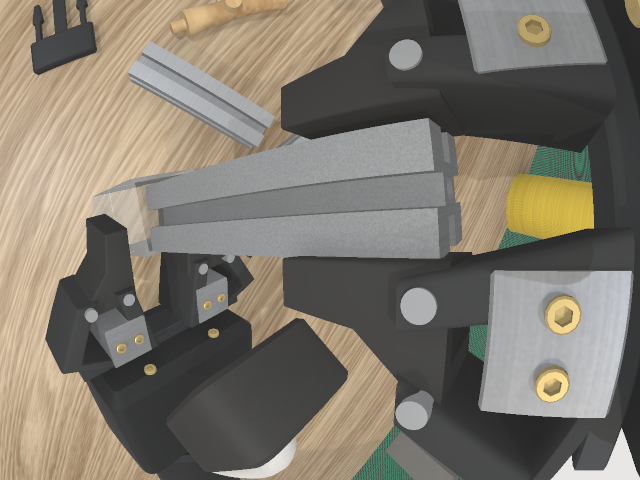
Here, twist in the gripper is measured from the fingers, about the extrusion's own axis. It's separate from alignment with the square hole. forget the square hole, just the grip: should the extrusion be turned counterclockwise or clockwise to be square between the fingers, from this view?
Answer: clockwise
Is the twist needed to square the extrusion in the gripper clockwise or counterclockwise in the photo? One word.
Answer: clockwise
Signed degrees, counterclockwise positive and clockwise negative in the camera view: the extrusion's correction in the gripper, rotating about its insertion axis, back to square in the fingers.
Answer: -7.1°
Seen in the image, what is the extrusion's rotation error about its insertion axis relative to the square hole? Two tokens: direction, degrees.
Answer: clockwise 6.6
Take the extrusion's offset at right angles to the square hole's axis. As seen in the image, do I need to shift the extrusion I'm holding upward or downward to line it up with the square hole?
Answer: upward
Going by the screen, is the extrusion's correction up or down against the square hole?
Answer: The correction is up on the screen.
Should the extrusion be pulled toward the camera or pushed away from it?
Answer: pulled
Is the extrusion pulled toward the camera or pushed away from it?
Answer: pushed
